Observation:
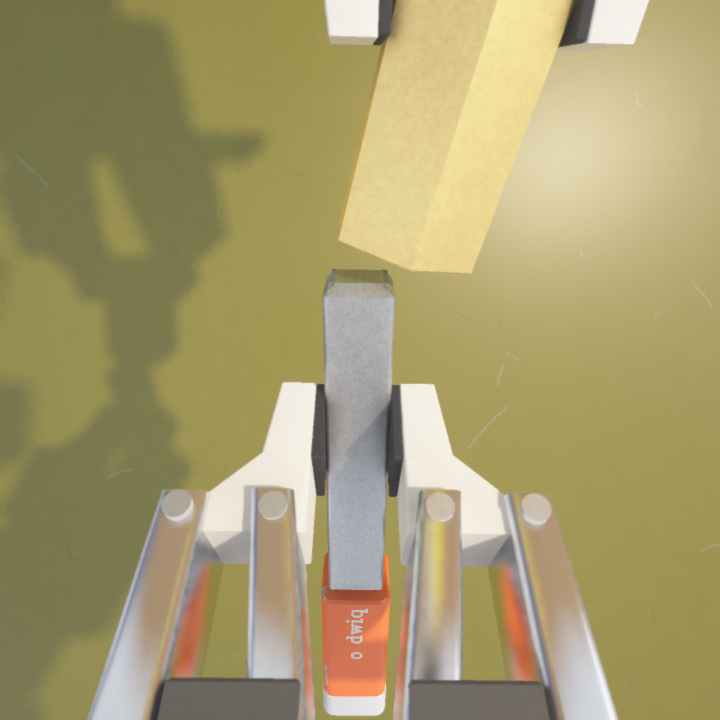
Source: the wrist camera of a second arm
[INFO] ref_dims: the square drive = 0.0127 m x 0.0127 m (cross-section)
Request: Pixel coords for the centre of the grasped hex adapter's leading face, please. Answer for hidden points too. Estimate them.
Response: (401, 247)

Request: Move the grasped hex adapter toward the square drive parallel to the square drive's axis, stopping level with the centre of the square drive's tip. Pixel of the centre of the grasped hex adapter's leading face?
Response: (400, 273)

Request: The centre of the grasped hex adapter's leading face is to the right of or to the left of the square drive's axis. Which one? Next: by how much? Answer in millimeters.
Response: right, 7.5 mm

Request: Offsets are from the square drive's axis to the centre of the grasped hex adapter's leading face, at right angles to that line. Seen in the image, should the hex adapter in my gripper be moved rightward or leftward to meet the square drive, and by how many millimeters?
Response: Leftward, 7.5 mm

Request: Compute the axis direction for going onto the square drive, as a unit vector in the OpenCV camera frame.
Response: [-0.01, 0.90, 0.43]

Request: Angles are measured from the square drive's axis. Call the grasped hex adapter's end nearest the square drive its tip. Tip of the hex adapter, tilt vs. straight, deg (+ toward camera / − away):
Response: -3°

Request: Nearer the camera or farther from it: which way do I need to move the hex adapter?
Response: Nearer the camera.

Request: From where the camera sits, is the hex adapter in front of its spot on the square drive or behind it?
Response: behind

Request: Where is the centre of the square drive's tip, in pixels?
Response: (359, 276)

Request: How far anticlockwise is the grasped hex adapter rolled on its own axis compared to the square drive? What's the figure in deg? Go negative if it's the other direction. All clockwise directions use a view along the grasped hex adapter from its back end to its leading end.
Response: +2

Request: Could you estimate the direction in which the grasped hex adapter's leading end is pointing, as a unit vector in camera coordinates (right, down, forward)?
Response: [-0.25, 0.85, 0.46]

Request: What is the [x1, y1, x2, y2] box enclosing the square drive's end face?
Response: [328, 268, 389, 284]

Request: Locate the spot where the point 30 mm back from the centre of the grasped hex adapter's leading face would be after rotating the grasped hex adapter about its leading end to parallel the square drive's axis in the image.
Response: (411, 55)

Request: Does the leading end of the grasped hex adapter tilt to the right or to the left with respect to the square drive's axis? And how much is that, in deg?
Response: left, 14°

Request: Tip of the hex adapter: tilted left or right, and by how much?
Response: Left by 14°
